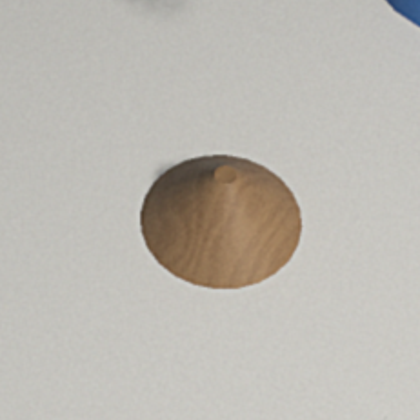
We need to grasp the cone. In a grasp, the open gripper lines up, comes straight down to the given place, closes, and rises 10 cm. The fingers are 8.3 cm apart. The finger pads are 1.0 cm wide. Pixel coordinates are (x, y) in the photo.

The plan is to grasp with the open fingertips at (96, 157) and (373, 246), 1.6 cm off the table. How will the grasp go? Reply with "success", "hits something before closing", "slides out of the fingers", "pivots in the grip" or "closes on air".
slides out of the fingers
